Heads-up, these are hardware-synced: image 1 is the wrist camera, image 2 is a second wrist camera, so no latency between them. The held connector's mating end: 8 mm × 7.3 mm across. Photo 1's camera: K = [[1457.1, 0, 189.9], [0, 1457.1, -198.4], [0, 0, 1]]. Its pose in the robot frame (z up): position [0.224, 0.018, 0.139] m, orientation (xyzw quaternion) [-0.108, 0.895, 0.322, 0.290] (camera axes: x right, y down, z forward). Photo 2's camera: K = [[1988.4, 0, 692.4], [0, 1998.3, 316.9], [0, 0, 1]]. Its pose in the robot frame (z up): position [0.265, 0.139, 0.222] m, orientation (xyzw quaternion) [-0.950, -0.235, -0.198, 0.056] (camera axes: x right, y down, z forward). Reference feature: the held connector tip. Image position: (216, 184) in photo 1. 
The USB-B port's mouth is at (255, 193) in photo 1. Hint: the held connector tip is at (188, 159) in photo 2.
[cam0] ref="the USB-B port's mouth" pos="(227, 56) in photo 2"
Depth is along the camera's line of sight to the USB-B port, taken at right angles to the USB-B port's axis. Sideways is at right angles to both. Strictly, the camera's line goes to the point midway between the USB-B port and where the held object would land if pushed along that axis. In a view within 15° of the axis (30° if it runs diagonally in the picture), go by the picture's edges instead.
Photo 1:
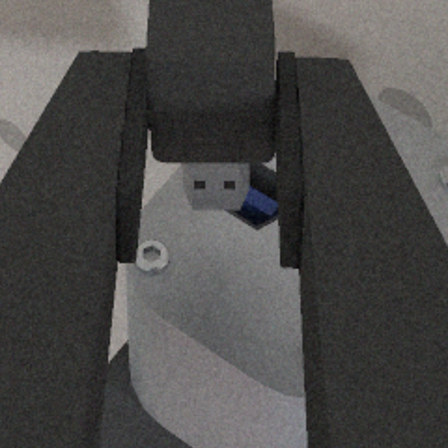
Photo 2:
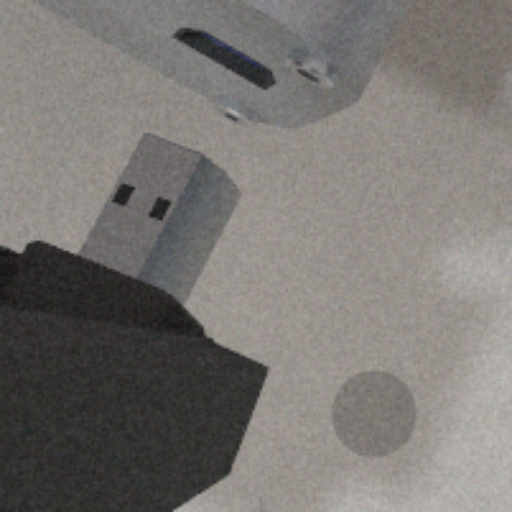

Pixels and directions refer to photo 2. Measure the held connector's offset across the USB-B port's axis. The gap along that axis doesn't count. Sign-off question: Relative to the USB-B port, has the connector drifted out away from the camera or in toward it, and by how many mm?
In toward the camera, 8 mm
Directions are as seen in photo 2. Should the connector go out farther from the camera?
Yes
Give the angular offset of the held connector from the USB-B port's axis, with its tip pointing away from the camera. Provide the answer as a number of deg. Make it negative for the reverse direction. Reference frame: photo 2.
4
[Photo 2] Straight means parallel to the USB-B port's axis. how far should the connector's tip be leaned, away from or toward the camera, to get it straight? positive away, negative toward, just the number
-4°
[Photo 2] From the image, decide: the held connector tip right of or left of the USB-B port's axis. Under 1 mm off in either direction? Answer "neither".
right
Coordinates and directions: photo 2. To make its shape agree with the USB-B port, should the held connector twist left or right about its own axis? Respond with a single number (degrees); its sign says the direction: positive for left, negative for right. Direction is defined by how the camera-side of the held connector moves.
-34
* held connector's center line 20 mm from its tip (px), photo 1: (212, 86)
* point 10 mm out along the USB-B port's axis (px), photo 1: (257, 146)
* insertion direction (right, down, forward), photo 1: [-0.01, 0.77, 0.64]
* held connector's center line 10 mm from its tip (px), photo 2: (133, 263)
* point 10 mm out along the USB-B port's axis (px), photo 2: (174, 154)
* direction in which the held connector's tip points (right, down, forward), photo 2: [0.39, -0.88, 0.27]
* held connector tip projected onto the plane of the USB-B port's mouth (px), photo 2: (250, 46)
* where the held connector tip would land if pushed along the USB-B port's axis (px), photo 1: (214, 237)
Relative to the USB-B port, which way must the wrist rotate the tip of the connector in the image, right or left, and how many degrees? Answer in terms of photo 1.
Left, 2 degrees
